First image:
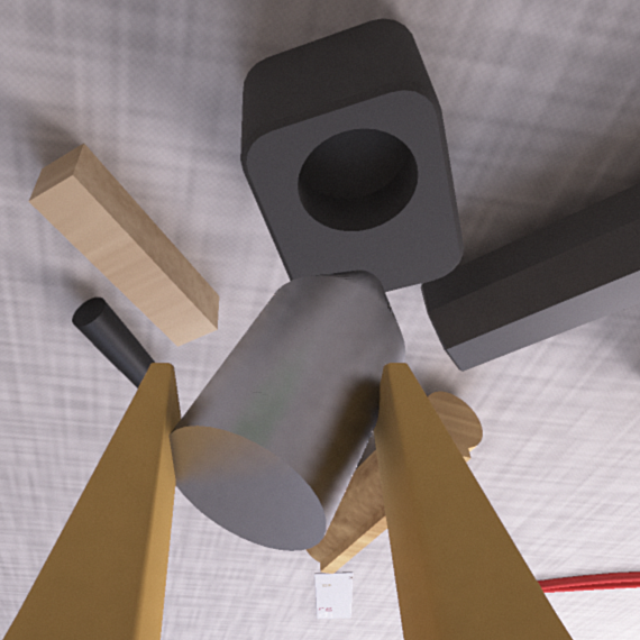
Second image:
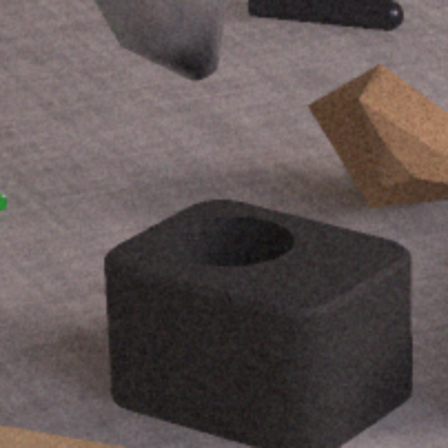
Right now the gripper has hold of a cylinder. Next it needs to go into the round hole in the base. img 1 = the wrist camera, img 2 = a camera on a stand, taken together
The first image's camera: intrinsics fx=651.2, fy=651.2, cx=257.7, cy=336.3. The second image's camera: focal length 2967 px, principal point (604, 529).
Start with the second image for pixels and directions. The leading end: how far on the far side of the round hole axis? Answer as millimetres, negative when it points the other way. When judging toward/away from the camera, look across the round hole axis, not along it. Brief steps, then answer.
The second image: leading end at (202, 69), round hole at (230, 241)
The first image: leading end at (363, 287), round hole at (357, 183)
Let g be the gap along the axis, d the offset away from the second image's camera, and s the offset to the right in the second image
s ≈ -4.4 mm
In the second image it looks 35.1 mm out along the axis: 0.92 g + 0.39 d = 35.1
In the first image it looks 18.2 mm out along the axis: 0.57 g - 0.54 d + 0.62 s = 18.2
Solving: g = 37.7 mm, d = 1.0 mm
Final answer: 1.0
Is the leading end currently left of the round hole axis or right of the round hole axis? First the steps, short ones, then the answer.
Leading end at (202, 69), round hole at (230, 241)
Gap along the axis ≈ 37.8 mm
Pushed straight in, it lands at (209, 240)
Its miss has a component of 21.0 px left
Scale that way ≈ 4.79 px/mm
Offset = 21.0 / 4.79 = 4.4 mm
Final answer: left
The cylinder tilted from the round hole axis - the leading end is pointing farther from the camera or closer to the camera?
farther
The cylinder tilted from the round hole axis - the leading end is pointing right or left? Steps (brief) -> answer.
Leading end at (202, 69)
10 mm back along its center line: (181, 31)
If it were straight, that would be at (201, 22)
The difference has a component of 19.7 px left
At about 4.98 px/mm, that's 19.7 / 4.98 = 4.0 mm
Its tail end leans asin(4.0 / 10) = 24° that way, so its leading end points right
Final answer: right
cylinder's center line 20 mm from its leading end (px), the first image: (321, 357)
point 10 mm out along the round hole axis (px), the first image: (362, 210)
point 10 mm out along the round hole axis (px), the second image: (228, 197)
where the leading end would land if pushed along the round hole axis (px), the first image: (344, 171)
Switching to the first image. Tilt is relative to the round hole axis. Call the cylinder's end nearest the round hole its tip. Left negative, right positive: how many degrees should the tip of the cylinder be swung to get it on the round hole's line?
-25°
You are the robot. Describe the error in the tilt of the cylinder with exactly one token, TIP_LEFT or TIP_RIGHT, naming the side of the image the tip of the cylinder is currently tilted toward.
TIP_RIGHT
